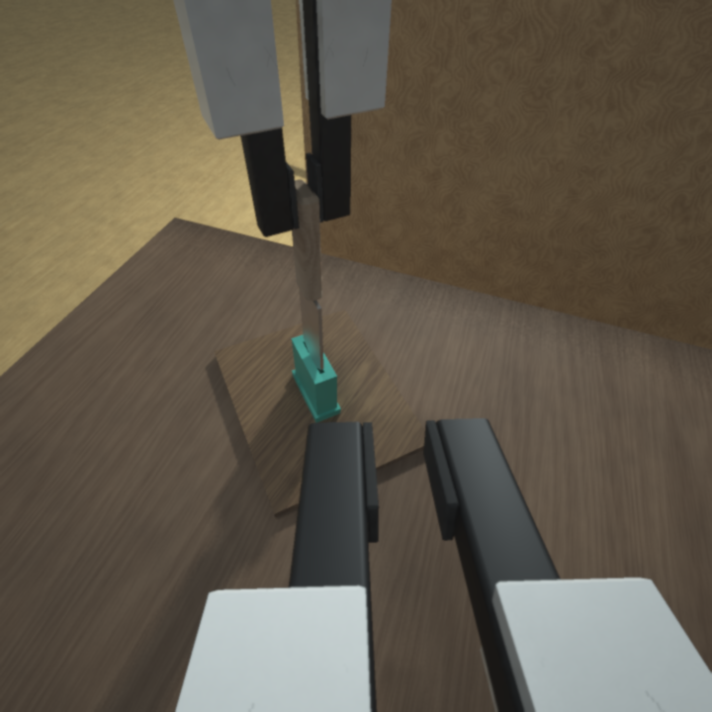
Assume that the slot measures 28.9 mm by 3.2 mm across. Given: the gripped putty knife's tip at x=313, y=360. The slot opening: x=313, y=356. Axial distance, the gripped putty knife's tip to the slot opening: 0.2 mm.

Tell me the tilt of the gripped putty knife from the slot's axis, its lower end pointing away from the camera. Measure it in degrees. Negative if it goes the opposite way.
0
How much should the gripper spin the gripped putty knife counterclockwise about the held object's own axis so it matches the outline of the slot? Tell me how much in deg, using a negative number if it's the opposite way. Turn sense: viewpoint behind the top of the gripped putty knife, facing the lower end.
0
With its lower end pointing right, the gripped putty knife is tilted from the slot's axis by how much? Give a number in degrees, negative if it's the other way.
0
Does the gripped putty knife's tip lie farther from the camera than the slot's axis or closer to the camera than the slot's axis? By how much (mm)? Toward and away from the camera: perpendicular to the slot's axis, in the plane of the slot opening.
Closer, 3.6 mm
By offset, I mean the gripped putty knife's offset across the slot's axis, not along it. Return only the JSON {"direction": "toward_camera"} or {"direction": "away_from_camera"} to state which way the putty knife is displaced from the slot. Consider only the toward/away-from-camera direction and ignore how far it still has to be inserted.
{"direction": "toward_camera"}
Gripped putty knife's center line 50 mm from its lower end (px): x=310, y=303
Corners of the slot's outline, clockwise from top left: x=302, y=341, x=307, y=340, x=324, y=372, x=320, y=374
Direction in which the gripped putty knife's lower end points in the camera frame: [-0.04, 0.63, 0.77]
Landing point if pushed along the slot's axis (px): x=313, y=361
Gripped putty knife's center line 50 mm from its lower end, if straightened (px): x=310, y=303
